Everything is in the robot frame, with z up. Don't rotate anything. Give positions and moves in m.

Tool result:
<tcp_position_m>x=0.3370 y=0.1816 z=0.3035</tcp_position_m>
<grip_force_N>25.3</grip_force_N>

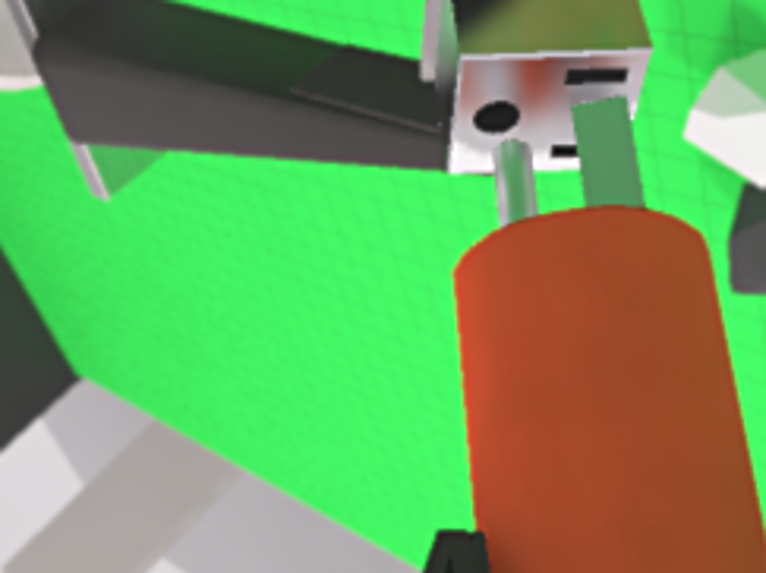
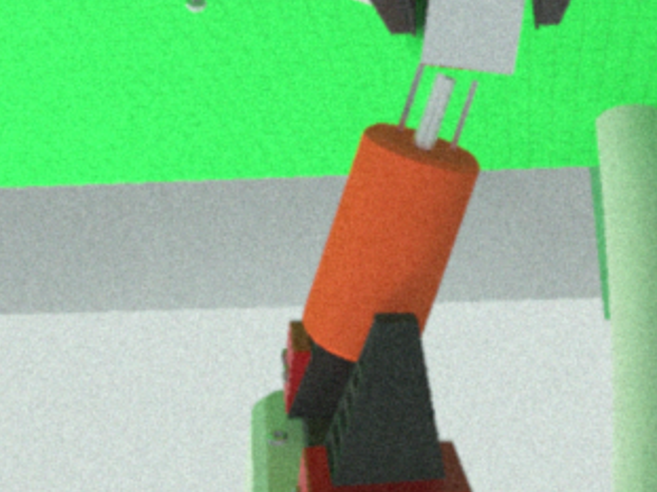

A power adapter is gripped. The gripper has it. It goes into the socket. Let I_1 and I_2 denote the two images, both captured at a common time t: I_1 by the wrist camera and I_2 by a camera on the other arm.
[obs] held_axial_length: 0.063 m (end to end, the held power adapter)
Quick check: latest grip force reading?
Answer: 25.3 N
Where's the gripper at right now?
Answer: x=0.3370 y=0.1816 z=0.3035
